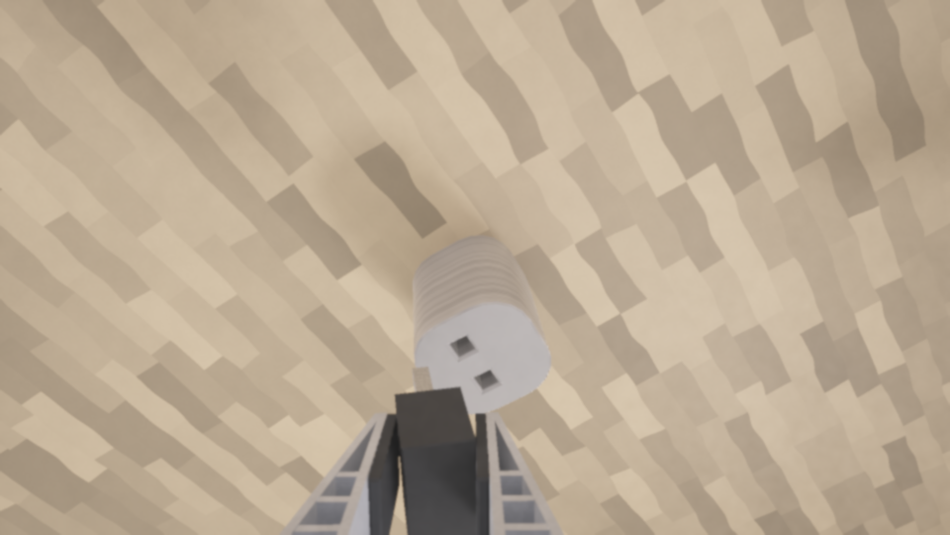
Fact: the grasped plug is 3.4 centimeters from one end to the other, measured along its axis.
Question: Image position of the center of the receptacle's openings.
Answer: [474, 365]
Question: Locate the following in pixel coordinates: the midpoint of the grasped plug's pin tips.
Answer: [422, 397]
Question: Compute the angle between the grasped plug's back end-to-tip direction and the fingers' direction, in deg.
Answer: 15
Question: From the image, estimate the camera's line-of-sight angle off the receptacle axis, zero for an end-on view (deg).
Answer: 38
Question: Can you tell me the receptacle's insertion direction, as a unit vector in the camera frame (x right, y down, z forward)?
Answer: [-0.08, -0.48, 0.87]
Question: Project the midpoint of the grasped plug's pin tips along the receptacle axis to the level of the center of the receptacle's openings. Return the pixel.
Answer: [421, 366]
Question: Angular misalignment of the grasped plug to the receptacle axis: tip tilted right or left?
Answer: Left
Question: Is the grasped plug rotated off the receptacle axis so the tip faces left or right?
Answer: Left
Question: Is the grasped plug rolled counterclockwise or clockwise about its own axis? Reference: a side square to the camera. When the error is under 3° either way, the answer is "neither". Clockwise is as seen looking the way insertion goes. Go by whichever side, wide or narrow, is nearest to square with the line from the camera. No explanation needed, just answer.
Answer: Clockwise
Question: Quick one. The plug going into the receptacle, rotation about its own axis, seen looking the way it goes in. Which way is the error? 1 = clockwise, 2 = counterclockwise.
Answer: 1
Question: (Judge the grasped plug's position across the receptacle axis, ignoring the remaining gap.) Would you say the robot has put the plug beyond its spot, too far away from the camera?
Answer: No
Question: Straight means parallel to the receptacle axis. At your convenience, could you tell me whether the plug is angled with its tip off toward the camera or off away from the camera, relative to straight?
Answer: Away
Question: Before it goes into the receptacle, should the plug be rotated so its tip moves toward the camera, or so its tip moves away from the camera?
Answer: It should be rotated so its tip moves toward the camera.
